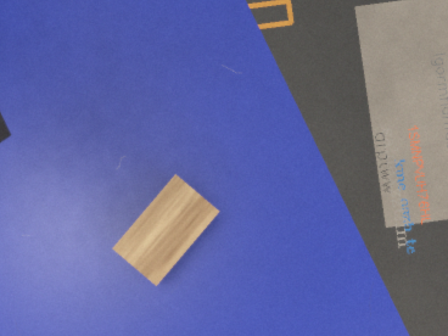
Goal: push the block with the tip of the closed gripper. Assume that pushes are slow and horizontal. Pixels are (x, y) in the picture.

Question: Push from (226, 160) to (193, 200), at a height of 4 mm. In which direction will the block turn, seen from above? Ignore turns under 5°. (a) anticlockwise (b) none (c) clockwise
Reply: b
